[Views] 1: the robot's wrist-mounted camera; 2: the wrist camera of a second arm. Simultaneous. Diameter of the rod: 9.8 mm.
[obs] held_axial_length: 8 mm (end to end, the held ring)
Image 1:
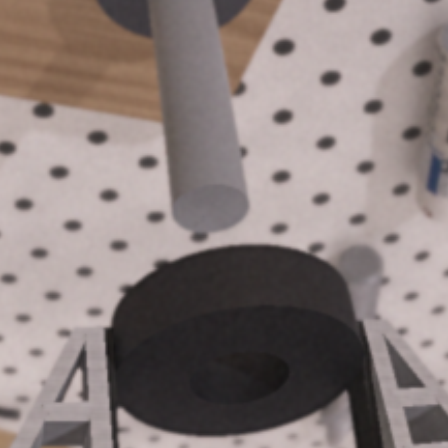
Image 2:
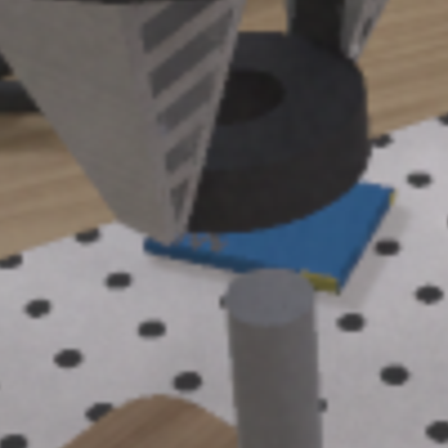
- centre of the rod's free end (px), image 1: (210, 209)
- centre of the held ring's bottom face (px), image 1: (231, 319)
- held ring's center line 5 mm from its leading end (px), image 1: (236, 357)
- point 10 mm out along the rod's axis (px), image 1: (219, 277)
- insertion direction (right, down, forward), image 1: [0.04, -0.77, 0.64]
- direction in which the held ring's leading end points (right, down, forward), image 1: [0.03, -0.73, 0.69]
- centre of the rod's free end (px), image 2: (269, 296)
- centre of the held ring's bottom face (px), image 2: (241, 160)
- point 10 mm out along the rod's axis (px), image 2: (264, 222)
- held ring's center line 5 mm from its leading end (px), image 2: (235, 119)
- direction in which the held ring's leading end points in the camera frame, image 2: [0.10, 0.85, 0.52]
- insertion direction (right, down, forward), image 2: [0.06, 0.83, 0.55]
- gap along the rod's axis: 17.0 mm
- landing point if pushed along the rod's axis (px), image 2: (251, 288)
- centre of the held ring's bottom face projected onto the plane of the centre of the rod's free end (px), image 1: (215, 197)
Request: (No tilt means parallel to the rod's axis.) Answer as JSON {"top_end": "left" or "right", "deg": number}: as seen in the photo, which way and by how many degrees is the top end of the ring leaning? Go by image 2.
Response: {"top_end": "left", "deg": 3}
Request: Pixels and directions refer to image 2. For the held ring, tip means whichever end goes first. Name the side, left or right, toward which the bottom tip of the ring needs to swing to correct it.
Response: left
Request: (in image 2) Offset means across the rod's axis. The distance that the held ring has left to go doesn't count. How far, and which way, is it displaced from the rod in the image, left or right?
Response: 1.9 mm left
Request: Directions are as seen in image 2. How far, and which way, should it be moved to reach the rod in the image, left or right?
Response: 1.9 mm right
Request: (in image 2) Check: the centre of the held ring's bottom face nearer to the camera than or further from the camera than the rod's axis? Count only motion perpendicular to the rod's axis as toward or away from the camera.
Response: further
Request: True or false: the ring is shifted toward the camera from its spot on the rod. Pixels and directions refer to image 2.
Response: False
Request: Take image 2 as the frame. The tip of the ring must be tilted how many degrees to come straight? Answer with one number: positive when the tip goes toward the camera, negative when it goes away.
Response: -2°
